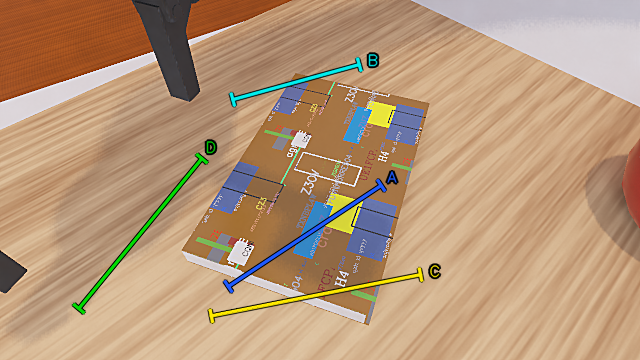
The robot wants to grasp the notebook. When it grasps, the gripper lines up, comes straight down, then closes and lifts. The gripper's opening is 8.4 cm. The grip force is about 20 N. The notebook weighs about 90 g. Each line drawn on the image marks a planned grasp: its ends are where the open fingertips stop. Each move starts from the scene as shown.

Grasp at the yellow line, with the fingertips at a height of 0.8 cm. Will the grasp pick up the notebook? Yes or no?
No

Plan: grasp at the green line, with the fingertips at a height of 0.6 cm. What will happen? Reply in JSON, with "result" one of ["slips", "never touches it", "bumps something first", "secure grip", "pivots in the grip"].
{"result": "never touches it"}
